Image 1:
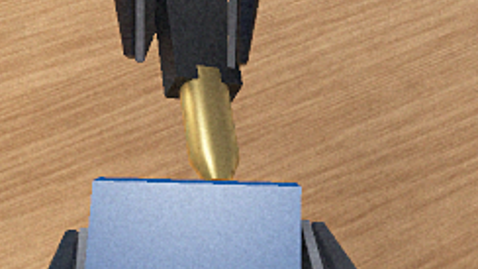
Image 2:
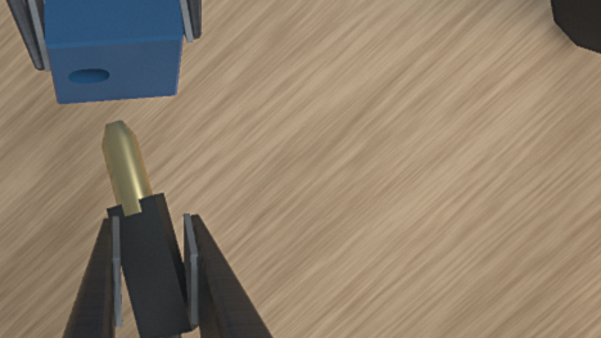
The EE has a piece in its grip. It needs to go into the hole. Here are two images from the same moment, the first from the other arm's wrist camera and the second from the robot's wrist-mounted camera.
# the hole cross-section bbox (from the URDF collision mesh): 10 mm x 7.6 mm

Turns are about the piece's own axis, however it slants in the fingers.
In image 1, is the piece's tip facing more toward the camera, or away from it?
Toward

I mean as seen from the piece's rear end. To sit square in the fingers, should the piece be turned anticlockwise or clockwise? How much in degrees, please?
Clockwise, 24°
